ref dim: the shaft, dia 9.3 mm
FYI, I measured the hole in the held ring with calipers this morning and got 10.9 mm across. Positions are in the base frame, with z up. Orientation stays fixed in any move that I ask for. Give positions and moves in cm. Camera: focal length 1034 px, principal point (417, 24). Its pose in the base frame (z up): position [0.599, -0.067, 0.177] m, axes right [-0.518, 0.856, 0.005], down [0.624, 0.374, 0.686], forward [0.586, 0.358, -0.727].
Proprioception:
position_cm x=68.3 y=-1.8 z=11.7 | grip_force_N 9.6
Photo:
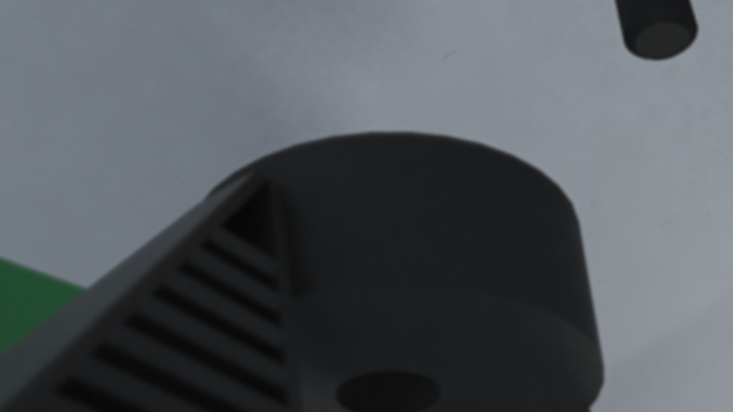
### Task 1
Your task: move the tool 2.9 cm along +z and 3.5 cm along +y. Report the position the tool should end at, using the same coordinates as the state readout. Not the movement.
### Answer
x=68.3 y=1.7 z=14.6
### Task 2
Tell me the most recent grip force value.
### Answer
9.6 N
